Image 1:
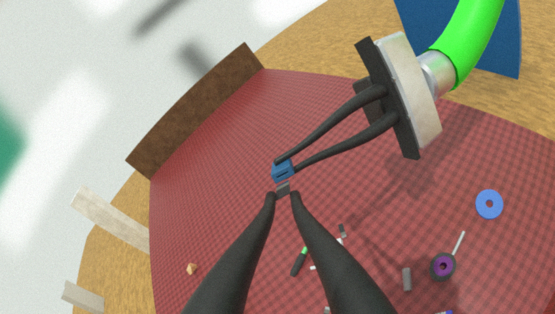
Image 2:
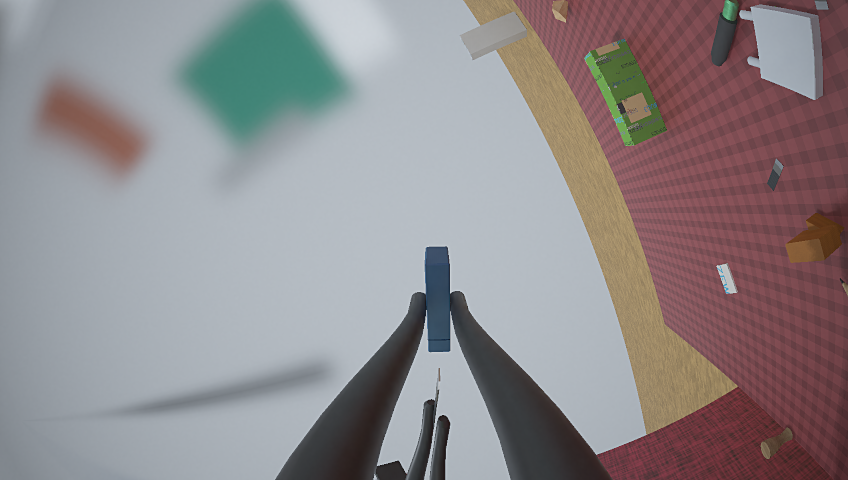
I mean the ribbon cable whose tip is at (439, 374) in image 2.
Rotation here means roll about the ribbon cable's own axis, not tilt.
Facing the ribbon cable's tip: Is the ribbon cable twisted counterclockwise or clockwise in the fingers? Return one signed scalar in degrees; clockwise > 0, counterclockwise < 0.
27

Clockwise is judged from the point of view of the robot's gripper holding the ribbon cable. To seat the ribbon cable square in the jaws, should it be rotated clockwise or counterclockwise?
clockwise

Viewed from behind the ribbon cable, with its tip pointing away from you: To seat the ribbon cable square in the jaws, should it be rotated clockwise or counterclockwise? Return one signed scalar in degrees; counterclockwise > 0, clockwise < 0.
-27

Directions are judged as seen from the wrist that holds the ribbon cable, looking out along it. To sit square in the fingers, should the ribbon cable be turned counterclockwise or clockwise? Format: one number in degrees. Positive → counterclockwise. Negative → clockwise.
-27
